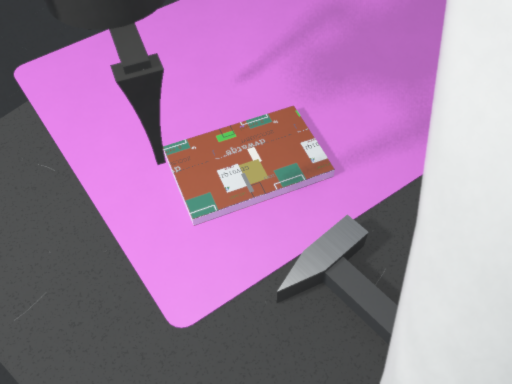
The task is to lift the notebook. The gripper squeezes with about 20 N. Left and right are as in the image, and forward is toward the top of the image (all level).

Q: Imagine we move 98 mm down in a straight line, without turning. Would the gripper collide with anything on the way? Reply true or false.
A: false
